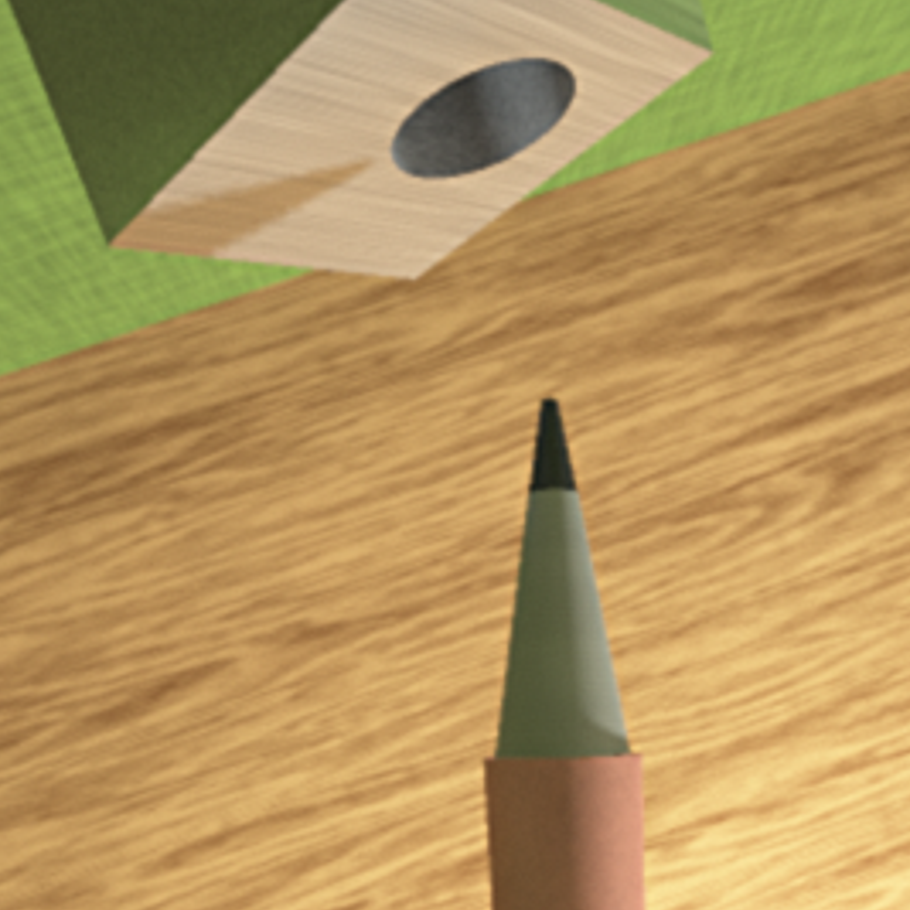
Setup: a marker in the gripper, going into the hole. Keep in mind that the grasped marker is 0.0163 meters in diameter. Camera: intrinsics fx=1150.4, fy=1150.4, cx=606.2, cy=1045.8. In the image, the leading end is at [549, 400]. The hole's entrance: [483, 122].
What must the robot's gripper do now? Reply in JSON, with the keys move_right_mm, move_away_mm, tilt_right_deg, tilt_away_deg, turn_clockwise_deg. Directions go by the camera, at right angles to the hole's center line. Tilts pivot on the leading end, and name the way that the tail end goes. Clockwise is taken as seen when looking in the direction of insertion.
{"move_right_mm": 1.9, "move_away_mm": 0.7, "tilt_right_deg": 17, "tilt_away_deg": 1, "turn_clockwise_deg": 0}

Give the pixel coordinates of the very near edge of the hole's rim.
[468, 73]

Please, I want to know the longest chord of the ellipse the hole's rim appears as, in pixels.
200 px

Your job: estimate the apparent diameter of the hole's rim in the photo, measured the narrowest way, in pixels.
94 px

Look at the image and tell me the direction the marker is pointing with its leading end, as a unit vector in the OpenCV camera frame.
[-0.03, -0.96, -0.28]

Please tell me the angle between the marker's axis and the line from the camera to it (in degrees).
77 degrees

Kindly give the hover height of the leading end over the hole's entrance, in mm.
22.9 mm

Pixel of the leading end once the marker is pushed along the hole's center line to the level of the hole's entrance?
[462, 127]

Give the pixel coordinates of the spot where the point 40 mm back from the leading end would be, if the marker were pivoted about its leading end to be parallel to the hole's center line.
[679, 807]
